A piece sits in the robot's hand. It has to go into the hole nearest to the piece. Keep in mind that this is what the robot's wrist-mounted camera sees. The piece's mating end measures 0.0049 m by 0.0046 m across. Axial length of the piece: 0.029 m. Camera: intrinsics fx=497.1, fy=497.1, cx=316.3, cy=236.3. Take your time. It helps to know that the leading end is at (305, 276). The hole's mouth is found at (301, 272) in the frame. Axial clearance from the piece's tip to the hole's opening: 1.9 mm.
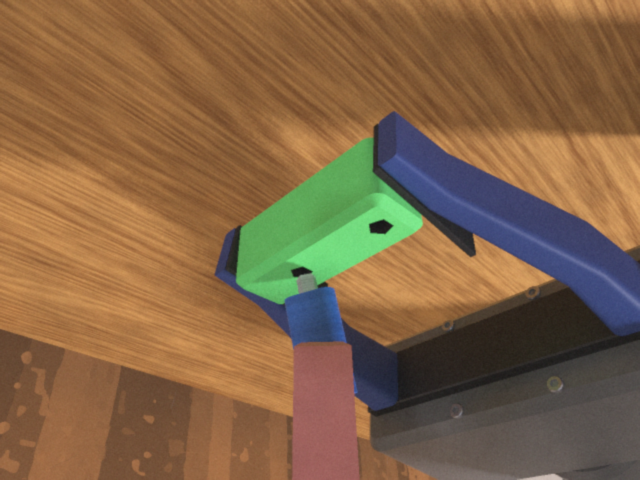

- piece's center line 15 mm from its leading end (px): (317, 336)
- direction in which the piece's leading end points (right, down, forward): [-0.20, -0.90, 0.38]
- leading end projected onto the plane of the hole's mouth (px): (305, 270)

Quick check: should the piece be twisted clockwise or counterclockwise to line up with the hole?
counterclockwise

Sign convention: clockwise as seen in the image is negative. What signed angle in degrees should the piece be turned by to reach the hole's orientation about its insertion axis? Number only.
29

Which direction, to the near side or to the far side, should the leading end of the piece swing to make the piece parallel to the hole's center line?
far side

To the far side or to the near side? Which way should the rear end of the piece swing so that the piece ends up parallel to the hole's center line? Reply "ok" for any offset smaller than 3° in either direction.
near side

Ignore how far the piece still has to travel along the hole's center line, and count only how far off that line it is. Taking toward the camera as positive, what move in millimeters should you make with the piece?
-1 mm

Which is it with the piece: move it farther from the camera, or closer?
Move it farther from the camera, 1 mm.

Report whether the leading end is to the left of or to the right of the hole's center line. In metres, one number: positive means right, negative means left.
0.001

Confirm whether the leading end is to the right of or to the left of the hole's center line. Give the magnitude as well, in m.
right, 0.001 m
